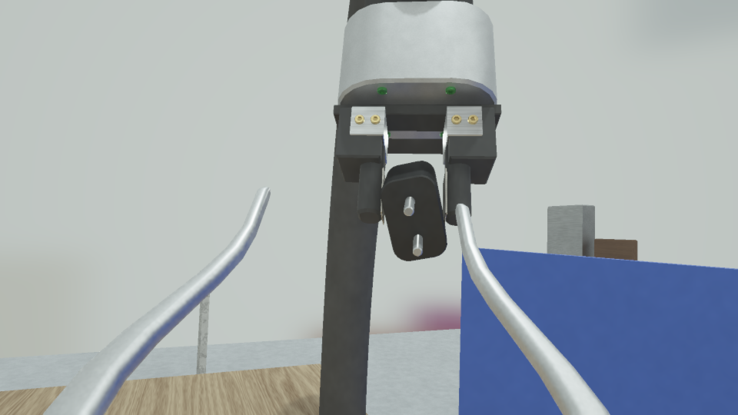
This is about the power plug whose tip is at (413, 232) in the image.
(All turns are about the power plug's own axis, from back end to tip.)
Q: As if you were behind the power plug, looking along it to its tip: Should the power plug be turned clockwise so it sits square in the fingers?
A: No

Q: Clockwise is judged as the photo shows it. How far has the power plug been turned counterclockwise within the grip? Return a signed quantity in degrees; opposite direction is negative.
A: 13

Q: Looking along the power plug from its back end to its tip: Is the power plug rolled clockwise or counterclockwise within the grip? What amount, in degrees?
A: Clockwise, 13°

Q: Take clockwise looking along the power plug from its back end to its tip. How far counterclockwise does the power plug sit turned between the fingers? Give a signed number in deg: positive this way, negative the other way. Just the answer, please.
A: -13
